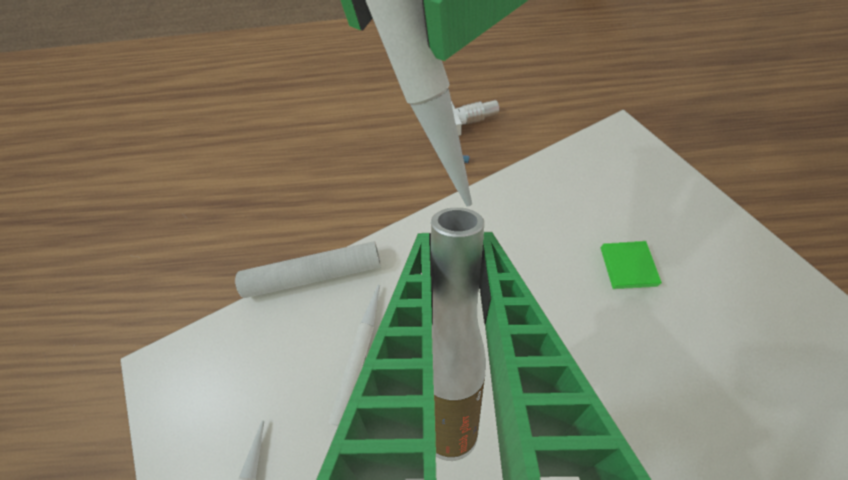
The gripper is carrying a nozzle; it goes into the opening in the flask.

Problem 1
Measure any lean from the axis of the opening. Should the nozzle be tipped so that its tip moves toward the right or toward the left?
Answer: Its tip should move toward the left.
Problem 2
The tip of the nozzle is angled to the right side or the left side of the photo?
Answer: It is angled to the right side.
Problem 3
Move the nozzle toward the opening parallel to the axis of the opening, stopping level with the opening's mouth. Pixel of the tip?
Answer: x=468, y=210
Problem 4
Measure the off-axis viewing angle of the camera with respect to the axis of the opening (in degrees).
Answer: 58°
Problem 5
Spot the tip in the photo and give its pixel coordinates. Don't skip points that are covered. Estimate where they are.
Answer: x=469, y=204
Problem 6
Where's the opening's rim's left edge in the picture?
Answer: x=437, y=219
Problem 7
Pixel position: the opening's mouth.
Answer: x=457, y=220
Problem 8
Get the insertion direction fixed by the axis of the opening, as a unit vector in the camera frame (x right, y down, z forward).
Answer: [0.02, 0.82, 0.58]
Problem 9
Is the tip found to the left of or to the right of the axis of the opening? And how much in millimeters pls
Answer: Right, 3.5 mm
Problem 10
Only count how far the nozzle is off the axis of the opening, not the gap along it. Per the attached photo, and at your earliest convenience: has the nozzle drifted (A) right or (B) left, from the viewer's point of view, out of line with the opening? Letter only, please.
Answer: A
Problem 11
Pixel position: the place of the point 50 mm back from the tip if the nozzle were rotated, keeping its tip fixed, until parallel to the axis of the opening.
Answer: x=478, y=33
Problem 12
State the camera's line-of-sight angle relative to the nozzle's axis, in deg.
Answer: 60°
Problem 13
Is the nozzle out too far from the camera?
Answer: Yes
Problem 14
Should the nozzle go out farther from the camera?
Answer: No
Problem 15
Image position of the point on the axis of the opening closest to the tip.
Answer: x=457, y=213
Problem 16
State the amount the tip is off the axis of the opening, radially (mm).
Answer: 7.0 mm
